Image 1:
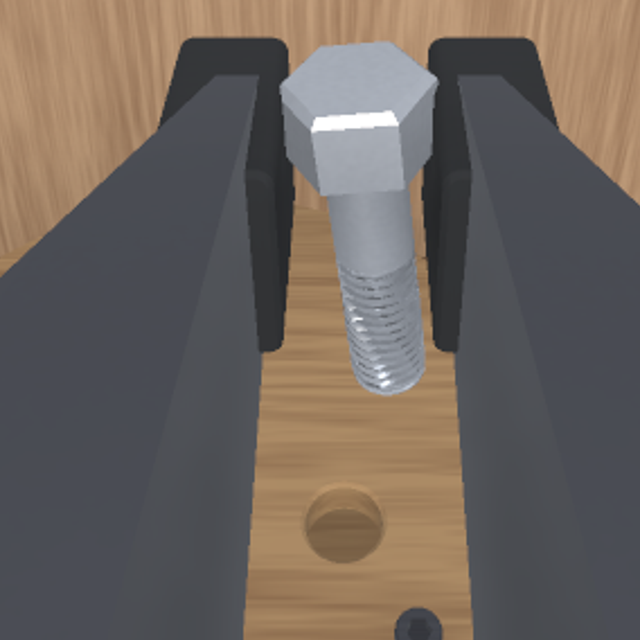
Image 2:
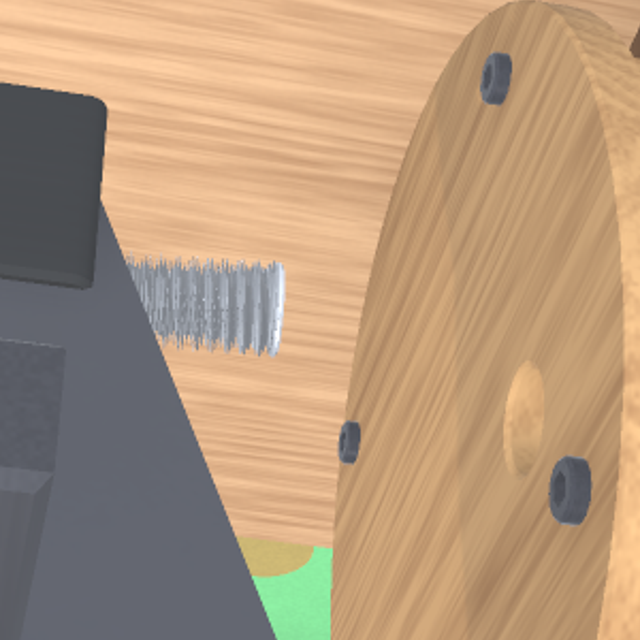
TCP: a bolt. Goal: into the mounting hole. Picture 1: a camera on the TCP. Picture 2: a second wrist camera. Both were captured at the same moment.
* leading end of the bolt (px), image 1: (389, 366)
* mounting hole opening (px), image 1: (343, 520)
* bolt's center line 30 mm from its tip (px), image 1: (362, 144)
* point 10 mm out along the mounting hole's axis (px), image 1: (343, 468)
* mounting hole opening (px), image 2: (523, 419)
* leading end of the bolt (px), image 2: (279, 309)
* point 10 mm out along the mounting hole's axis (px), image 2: (406, 405)
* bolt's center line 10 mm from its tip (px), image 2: (156, 300)
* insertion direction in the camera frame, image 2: [0.98, 0.14, 0.14]
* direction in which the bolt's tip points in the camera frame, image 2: [1.00, 0.08, 0.06]
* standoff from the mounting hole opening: 21.7 mm
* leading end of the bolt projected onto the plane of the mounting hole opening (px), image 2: (535, 344)
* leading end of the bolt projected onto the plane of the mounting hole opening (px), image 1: (386, 488)
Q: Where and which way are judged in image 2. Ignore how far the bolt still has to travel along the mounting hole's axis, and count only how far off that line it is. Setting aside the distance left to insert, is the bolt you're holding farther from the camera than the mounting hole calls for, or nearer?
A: Nearer
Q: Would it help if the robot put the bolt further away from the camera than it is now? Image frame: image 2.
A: Yes
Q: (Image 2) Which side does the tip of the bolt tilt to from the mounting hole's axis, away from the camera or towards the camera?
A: towards
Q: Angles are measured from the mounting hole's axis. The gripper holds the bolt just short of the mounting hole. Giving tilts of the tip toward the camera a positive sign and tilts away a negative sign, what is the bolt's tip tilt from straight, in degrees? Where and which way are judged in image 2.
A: +5°
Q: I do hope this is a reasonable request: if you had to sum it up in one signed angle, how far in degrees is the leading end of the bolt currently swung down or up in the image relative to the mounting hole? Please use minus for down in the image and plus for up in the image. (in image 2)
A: +3°
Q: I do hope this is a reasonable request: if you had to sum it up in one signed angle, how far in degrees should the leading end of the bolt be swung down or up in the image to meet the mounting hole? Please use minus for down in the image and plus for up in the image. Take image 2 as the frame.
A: -3°
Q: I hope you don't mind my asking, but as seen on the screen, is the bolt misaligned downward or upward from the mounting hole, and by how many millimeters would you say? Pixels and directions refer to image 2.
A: Upward, 6.3 mm
